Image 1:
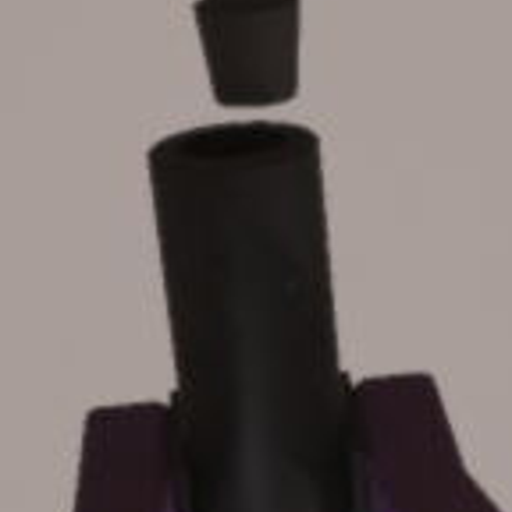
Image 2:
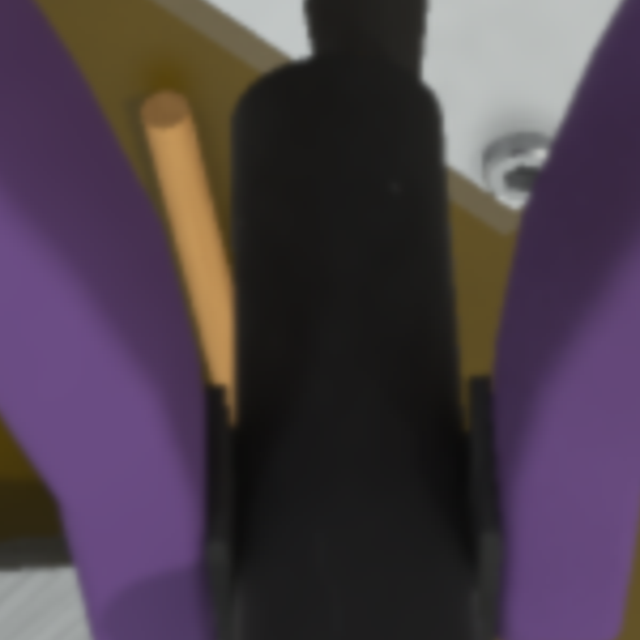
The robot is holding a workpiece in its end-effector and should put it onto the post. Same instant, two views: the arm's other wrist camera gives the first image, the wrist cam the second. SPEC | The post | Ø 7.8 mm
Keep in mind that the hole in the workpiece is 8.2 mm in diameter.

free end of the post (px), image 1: [256, 96]
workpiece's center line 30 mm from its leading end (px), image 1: [272, 501]
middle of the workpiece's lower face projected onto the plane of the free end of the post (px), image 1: [228, 103]
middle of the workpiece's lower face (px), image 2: [336, 122]
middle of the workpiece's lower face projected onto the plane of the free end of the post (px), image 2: [335, 83]
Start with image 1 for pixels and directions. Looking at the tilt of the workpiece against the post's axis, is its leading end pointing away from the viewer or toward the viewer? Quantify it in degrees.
away, 1 deg
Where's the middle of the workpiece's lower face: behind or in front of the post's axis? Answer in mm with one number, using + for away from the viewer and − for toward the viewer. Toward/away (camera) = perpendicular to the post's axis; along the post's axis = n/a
-1.1
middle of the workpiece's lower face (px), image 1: [232, 142]
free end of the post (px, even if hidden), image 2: [369, 94]
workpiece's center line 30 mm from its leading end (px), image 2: [354, 555]
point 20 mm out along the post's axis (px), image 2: [381, 369]
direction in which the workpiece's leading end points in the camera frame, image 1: [-0.07, -0.93, -0.36]
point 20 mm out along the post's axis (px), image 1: [280, 343]
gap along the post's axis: 3.0 mm
